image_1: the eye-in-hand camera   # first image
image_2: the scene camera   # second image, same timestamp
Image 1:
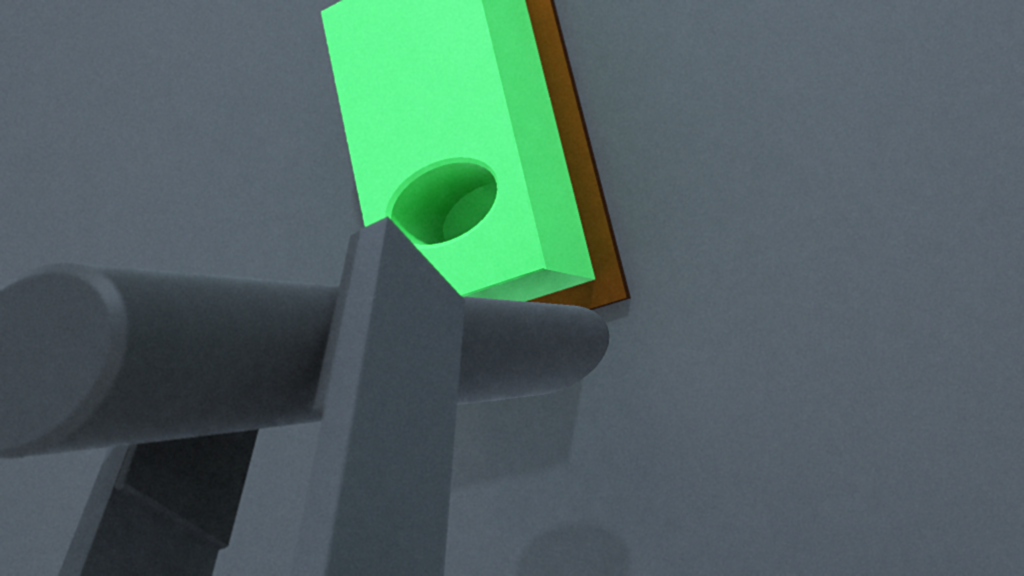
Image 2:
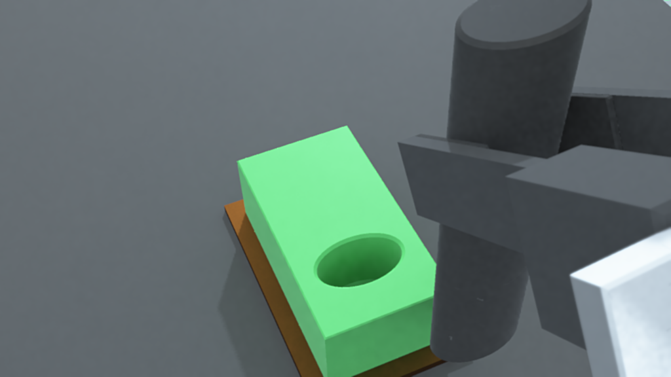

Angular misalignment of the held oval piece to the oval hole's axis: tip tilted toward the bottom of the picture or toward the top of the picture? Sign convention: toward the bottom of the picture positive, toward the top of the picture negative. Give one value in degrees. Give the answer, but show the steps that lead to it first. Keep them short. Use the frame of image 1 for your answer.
Tip at (549, 350)
50 mm back along its center line: (415, 353)
If it were straight, that would be at (420, 349)
The difference has a component of 5.3 px toward the bottom of the picture
At about 6.22 px/mm, that's 5.3 / 6.22 = 0.9 mm
Its back end leans asin(0.9 / 50) = 1° that way, so its tip points toward the top of the picture
Answer: -1
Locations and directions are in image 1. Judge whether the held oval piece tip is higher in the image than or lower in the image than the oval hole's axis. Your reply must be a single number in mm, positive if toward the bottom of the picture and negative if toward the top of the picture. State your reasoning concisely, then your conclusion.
Tip at (549, 350), oval hole at (440, 203)
Gap along the axis ≈ 1.9 mm
Pushed straight in, it lands at (553, 350)
Its miss has a component of 126.1 px toward the bottom of the picture
Scale that way ≈ 4.54 px/mm
Offset = 126.1 / 4.54 = 27.8 mm
Answer: 27.8
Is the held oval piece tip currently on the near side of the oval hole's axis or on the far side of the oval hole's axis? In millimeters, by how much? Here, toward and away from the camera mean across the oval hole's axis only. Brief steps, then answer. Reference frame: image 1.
Image 1: tip at (549, 350), oval hole at (440, 203)
Image 2: tip at (474, 332), oval hole at (359, 259)
Let g be the gap along the axis, d the offset away from image 1's camera, and s the offset downward in image 1
s ≈ 27.8 mm
In image 1 it looks -30.3 mm out along the axis: 0.54 g + 0.83 d - 0.1 s = -30.3
In image 2 it looks 33.5 mm across the axis (right is positive): -1.0 d - 0.02 s = 33.5
Solving: g = 1.4 mm, d = -34.1 mm
Answer: Near side, 34.1 mm
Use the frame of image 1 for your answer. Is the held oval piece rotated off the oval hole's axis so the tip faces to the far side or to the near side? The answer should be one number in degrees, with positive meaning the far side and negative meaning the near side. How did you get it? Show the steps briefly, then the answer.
Tip at (549, 350)
50 mm back along its center line: (415, 353)
If it were straight, that would be at (420, 349)
The difference has a component of 4.6 px to the far side
At about 5.29 px/mm, that's 4.6 / 5.29 = 0.9 mm
Its back end leans asin(0.9 / 50) = 1° that way, so its tip points to the near side
Answer: -1
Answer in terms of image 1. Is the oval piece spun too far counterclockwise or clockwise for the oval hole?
Counterclockwise
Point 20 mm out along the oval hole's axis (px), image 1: (390, 189)
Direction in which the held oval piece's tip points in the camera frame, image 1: [0.47, 0.05, 0.88]
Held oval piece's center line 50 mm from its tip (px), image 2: (490, 228)
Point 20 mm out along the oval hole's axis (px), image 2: (359, 220)
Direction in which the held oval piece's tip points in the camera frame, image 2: [0.05, 0.65, 0.76]
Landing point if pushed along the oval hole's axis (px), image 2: (473, 336)
